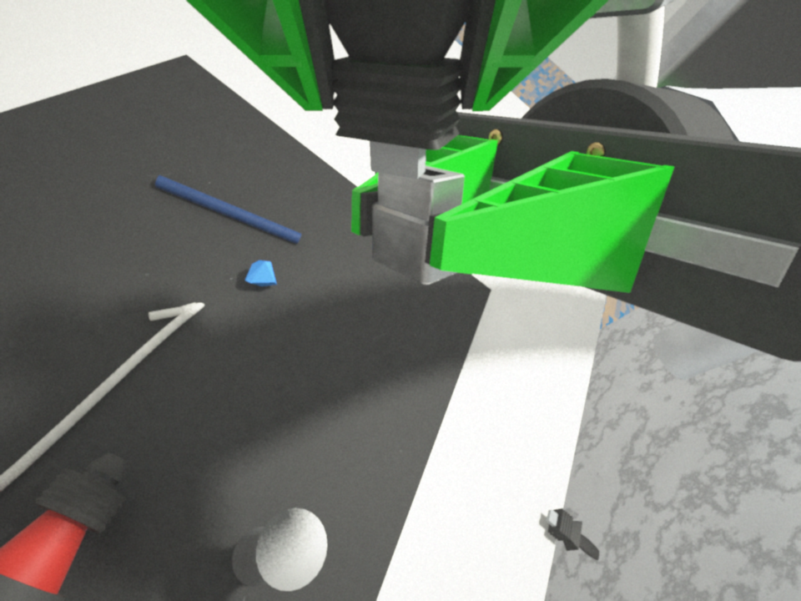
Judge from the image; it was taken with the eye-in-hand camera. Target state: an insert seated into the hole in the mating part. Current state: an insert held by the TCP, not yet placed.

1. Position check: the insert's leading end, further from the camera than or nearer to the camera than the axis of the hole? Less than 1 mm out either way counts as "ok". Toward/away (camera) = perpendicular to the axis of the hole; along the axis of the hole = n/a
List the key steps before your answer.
Tip at (397, 172), hole at (420, 170)
Gap along the axis ≈ 1.6 mm
Pushed straight in, it lands at (397, 180)
Its miss has a component of 11.0 px nearer to the camera
Scale that way ≈ 0.97 px/mm
Offset = 11.0 / 0.97 = 11.3 mm
=> nearer
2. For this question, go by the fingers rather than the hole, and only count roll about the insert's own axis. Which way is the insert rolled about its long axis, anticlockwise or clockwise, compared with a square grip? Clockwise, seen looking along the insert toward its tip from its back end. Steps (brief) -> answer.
Across its tip, its midline runs from (375, 168) to (420, 176)
Square in the fingers, that would run from (372, 172) to (422, 172)
So it's rolled about 26° clockwise
=> clockwise
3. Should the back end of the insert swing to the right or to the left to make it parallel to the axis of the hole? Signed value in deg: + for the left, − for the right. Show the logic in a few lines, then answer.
Tip at (397, 172)
20 mm back along its center line: (397, 61)
If it were straight, that would be at (400, 60)
The difference has a component of 2.6 px to the left
At about 5.57 px/mm, that's 2.6 / 5.57 = 0.5 mm
Its back end leans asin(0.5 / 20) = 1° that way, so its tip points to the right
=> -1
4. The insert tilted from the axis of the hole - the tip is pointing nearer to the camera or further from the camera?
further
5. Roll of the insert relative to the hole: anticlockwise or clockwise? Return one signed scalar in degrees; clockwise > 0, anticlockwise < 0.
-22
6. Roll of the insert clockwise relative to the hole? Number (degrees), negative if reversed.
-22
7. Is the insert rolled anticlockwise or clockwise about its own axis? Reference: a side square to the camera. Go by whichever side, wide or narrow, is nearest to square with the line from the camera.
clockwise
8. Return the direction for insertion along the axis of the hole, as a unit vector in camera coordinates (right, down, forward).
[-0.03, 0.88, 0.48]
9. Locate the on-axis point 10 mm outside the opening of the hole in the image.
(422, 123)
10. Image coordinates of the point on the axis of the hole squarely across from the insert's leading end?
(420, 163)
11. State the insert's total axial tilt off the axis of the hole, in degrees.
9
